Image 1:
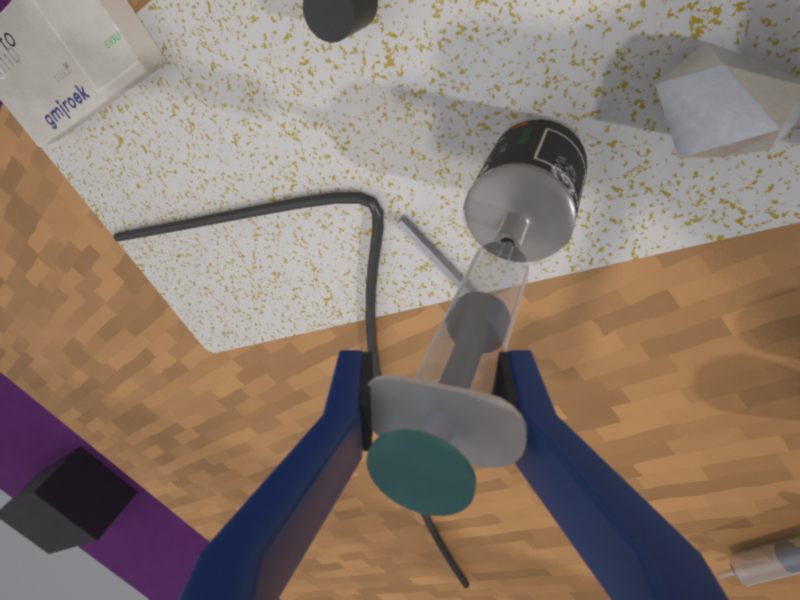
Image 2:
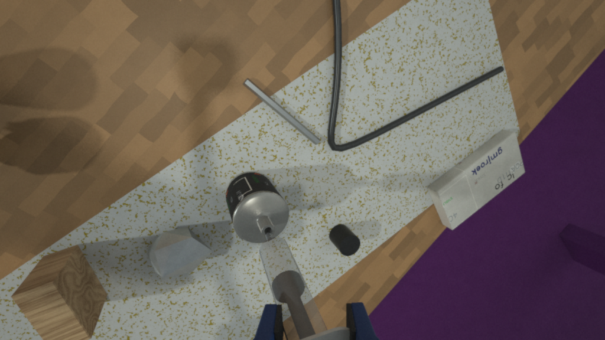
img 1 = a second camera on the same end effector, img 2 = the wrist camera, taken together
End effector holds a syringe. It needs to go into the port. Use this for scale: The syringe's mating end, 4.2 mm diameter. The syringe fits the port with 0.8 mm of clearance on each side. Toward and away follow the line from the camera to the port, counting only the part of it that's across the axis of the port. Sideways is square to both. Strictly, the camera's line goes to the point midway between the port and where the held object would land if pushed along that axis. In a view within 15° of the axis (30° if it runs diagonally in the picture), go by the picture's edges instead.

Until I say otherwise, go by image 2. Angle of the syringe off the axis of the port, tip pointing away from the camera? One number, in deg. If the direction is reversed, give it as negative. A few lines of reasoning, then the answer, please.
If it were straight, the syringe would be seen about 31° from end-on
It's seen about 36° from end-on
Its tail end leans 36 - 31 = 5° farther from the camera, so its tip points closer to the camera
Final answer: -5

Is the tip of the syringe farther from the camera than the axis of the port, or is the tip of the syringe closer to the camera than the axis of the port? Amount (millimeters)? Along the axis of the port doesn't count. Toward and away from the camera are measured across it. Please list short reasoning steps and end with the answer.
Image 2: tip at (268, 234), port at (268, 231)
Image 1: tip at (508, 245), port at (506, 244)
Let g be the gap along the axis, d the offset away from image 2's camera, and s the offset to the right in image 2
s ≈ -1.3 mm
In image 2 it looks 2.1 mm out along the axis: 0.51 g + 0.86 d + 0.01 s = 2.1
In image 1 it looks 0.1 mm out along the axis: 0.54 g - 0.73 d + 0.42 s = 0.1
Solving: g = 2.5 mm, d = 1.0 mm
Final answer: farther, 1.0 mm

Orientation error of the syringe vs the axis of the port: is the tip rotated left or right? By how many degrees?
right, 3°

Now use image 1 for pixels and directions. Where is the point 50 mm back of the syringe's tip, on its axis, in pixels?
(478, 323)

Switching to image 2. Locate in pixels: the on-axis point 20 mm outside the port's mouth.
(275, 245)

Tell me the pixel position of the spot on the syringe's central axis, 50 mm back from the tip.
(288, 287)

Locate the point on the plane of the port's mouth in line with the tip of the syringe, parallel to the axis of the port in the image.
(267, 233)

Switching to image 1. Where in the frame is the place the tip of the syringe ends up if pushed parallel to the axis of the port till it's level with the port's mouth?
(509, 241)

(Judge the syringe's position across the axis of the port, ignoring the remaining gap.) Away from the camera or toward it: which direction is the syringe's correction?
Away from the camera.

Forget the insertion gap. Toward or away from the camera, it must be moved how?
Away from the camera
